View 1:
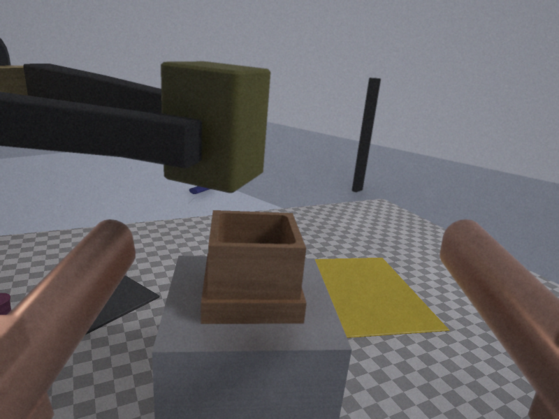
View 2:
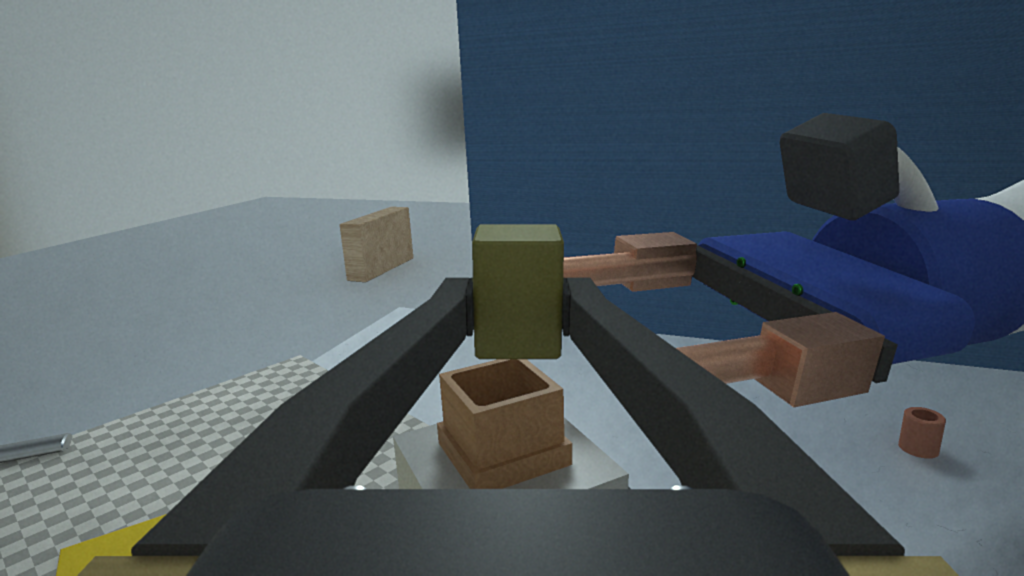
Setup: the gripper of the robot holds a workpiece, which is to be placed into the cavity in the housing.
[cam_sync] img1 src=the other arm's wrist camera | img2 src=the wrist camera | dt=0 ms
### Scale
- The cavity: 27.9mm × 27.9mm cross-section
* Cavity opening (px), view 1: (255, 227)
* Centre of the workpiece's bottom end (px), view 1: (215, 176)
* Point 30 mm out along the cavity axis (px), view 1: (260, 149)
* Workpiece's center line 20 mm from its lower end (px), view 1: (217, 119)
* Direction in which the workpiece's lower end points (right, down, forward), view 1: [-0.09, 0.92, 0.39]
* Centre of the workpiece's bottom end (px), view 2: (518, 344)
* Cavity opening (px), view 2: (499, 380)
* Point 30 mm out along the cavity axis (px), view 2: (494, 301)
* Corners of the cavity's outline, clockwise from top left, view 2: (448, 374), (516, 358), (552, 387), (478, 407)
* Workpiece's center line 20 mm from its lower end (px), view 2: (518, 285)
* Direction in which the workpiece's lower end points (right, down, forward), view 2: [0.00, 0.96, 0.29]
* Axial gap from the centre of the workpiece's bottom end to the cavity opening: 20 mm
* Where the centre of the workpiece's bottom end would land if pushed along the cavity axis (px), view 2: (520, 398)
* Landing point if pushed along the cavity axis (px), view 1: (214, 227)

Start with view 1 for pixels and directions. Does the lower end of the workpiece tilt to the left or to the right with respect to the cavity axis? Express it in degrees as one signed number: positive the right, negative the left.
0

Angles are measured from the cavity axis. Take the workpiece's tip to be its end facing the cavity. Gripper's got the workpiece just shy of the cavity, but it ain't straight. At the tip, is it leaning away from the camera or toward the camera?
Away

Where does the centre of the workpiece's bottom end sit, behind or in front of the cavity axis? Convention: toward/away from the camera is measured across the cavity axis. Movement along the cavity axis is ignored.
In front

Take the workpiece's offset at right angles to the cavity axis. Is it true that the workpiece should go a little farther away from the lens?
Yes

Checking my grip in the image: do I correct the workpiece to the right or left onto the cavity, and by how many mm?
Right, 15 mm

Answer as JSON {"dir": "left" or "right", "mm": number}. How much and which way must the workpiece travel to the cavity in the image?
{"dir": "right", "mm": 15}

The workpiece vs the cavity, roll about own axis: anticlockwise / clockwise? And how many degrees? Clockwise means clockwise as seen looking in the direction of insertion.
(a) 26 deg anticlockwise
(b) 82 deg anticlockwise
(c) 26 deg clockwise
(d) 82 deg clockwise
c

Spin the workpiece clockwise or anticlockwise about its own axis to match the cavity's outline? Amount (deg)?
26 deg anticlockwise

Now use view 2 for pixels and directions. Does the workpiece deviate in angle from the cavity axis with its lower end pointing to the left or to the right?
Left
